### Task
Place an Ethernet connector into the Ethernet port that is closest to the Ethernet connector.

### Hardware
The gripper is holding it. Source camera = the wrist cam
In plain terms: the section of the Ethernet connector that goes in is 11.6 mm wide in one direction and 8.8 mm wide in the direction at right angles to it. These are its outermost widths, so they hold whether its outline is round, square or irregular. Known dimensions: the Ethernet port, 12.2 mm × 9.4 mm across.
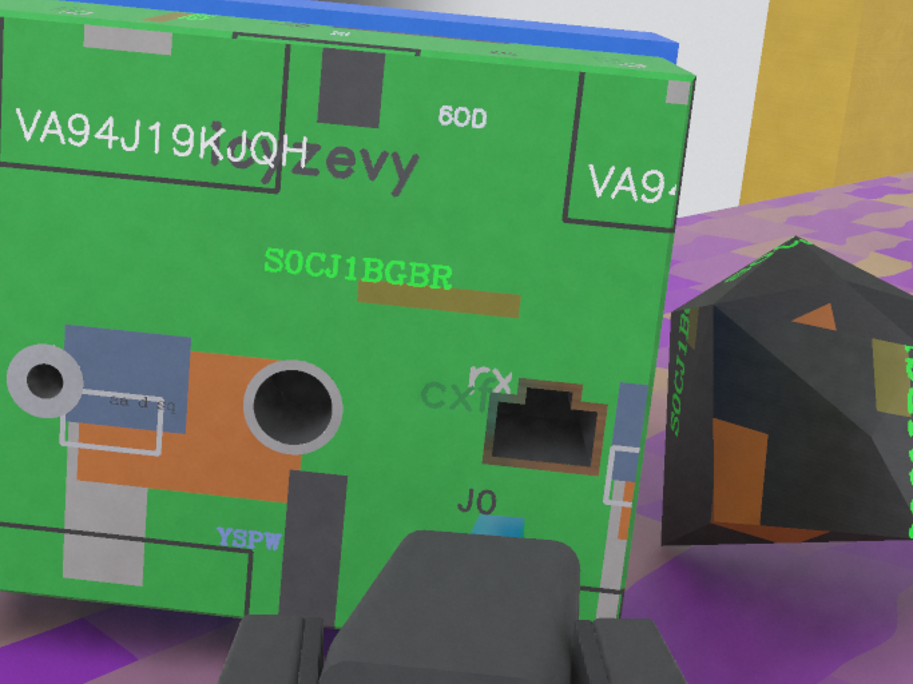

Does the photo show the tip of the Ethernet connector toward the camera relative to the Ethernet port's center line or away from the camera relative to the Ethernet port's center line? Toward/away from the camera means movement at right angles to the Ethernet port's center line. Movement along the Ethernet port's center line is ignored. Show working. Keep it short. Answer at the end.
Tip at (500, 565), Ethernet port at (544, 434)
Gap along the axis ≈ 16.5 mm
Pushed straight in, it lands at (496, 500)
Its miss has a component of 61.3 px away from the camera
Scale that way ≈ 7.59 px/mm
Offset = 61.3 / 7.59 = 8.1 mm
So: away

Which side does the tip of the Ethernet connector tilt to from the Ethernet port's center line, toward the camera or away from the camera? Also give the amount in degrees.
14° away

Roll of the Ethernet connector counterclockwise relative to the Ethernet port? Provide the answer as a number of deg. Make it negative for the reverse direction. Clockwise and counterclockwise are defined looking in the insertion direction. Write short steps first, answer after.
Across its tip, its midline runs from (449, 560) to (553, 569)
Matched to the Ethernet port, that would run from (449, 556) to (552, 573)
So it's rolled about 5° counterclockwise
So: 5
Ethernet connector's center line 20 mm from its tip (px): (481, 621)
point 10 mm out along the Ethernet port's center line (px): (550, 467)
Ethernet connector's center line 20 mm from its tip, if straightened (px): (507, 667)
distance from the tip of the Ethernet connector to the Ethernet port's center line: 10.6 mm
